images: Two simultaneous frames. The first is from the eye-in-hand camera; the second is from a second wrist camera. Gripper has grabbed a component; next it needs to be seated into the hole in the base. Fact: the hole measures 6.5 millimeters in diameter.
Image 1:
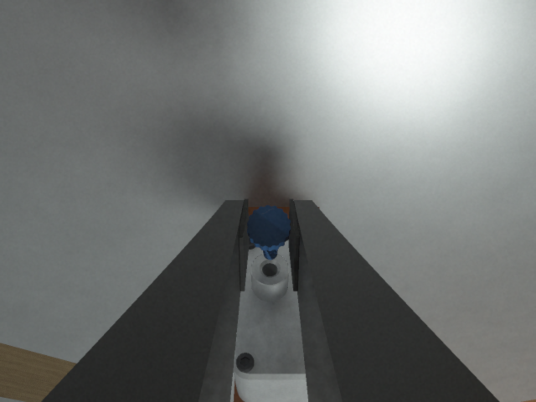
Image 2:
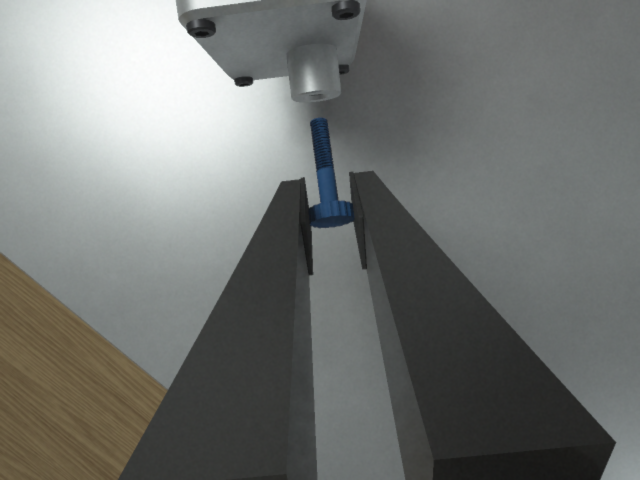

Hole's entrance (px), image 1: (269, 268)
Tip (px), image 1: (270, 253)
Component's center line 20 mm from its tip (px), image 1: (269, 238)
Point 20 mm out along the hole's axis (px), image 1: (270, 239)
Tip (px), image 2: (318, 121)
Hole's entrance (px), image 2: (316, 97)
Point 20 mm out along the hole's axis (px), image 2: (323, 160)
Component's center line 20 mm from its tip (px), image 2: (326, 178)
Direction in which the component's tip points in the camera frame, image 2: [-0.12, -0.97, 0.22]
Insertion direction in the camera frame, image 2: [-0.11, -0.99, -0.12]
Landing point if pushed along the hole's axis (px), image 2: (316, 98)
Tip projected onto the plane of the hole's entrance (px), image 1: (270, 262)

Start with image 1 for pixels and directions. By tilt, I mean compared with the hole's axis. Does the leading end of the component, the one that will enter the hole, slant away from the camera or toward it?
away

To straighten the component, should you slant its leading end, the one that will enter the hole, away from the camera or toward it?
toward

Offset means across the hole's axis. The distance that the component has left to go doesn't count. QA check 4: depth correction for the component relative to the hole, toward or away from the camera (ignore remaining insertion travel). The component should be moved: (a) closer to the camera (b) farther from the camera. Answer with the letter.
a

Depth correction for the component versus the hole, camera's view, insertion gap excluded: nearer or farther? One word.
nearer

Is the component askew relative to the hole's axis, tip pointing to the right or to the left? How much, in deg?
1 deg right

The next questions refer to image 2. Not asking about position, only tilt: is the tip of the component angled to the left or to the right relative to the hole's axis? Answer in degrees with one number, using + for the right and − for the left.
-1
